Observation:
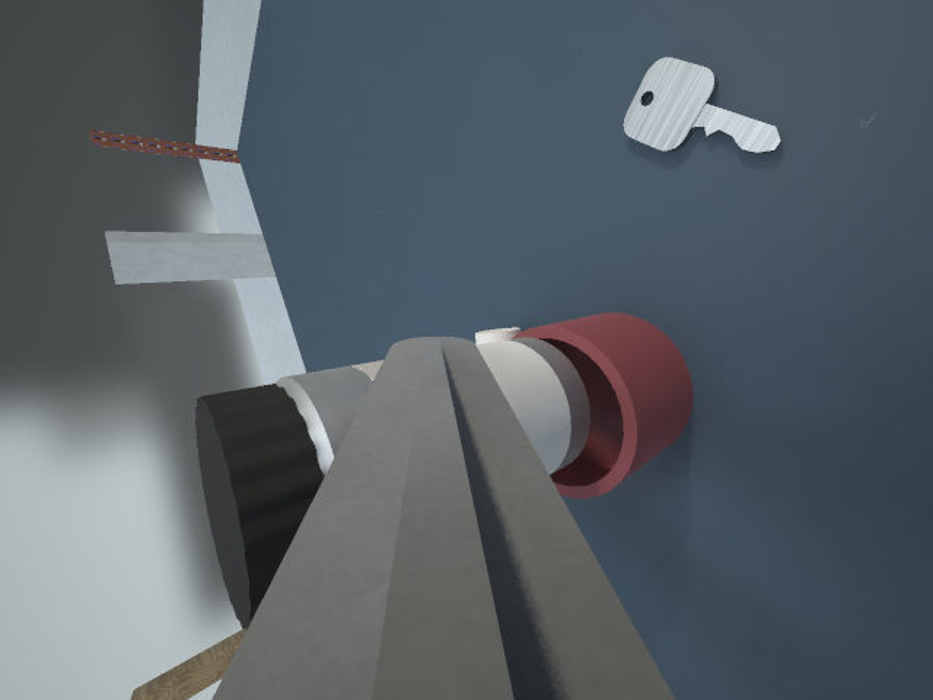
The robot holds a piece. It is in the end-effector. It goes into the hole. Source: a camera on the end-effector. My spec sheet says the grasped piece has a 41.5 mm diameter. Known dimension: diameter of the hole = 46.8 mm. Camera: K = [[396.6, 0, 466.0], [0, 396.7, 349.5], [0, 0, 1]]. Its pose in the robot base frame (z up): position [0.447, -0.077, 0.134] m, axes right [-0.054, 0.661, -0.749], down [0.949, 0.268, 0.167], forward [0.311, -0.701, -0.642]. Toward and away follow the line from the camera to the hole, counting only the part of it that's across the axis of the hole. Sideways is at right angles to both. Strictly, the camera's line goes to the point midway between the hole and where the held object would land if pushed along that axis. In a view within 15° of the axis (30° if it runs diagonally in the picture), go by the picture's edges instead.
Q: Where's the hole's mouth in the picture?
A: (551, 412)
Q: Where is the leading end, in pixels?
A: (534, 402)
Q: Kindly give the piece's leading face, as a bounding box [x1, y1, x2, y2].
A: [492, 343, 587, 461]
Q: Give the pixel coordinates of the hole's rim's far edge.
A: (505, 431)
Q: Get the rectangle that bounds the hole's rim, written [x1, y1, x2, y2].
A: [497, 338, 623, 486]
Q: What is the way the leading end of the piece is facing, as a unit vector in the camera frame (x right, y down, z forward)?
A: [0.75, -0.13, 0.65]
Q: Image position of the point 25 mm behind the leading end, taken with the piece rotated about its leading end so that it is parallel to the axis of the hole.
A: (476, 425)
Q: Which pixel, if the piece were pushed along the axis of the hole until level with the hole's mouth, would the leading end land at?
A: (540, 400)
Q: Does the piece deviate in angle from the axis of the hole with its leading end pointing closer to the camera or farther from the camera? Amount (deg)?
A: 1° farther
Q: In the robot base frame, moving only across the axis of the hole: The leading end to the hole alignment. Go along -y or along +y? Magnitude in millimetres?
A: 4.9 mm +y
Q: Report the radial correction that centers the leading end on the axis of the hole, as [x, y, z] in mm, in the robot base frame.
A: [2.3, 4.9, 0.0]
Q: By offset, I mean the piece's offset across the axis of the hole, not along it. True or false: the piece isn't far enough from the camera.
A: False
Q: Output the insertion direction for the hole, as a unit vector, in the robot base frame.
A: [0.00, 0.00, -1.00]
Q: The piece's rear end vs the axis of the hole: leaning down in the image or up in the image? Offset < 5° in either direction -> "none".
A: none
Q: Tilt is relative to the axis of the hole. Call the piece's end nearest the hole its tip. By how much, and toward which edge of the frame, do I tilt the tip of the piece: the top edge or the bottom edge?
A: 2° toward the top edge
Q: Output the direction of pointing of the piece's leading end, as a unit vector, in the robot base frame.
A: [0.04, 0.01, -1.00]
